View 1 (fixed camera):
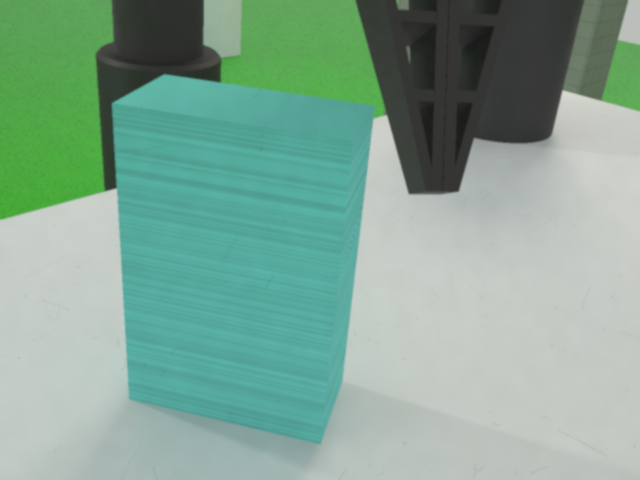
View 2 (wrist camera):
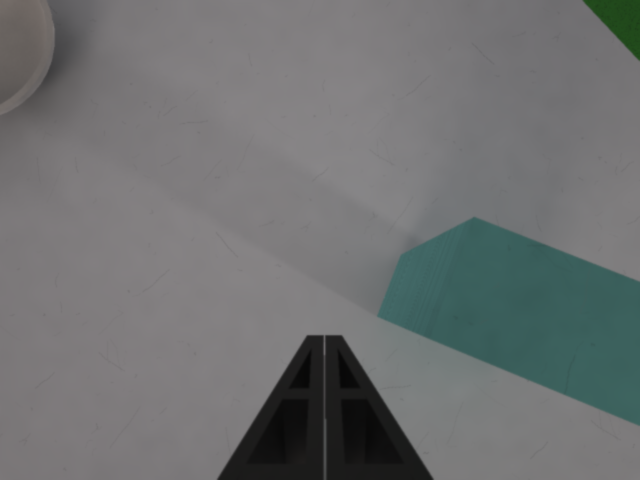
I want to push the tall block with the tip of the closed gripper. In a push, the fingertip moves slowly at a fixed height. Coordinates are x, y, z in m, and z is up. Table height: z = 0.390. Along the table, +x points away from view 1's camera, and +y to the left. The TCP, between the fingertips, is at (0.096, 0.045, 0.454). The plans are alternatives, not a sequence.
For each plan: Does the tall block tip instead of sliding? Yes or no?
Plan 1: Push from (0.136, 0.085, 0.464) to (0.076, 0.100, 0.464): Yes
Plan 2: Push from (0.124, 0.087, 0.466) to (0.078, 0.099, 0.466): Yes
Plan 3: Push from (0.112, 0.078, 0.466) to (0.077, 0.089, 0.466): Yes
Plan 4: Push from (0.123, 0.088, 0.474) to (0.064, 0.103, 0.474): Yes
